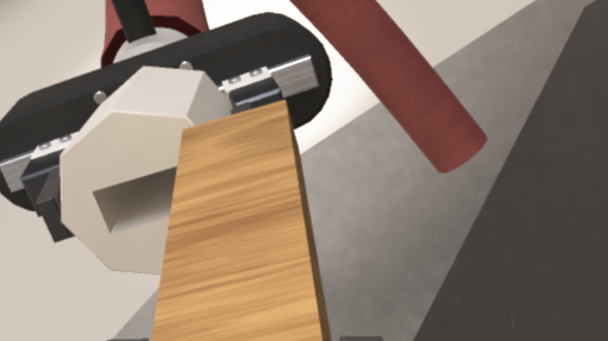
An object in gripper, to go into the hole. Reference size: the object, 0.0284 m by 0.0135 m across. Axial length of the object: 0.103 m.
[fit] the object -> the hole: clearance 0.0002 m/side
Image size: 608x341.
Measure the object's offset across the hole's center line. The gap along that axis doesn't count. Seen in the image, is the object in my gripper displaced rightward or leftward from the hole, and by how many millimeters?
Rightward, 19.8 mm

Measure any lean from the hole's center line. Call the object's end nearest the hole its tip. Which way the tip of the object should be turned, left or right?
It should be turned to the right.

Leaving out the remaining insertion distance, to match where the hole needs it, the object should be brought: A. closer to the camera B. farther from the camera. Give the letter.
B

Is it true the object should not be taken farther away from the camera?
No

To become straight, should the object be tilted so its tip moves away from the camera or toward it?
It should be tilted so its tip moves away from the camera.

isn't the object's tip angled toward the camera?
yes
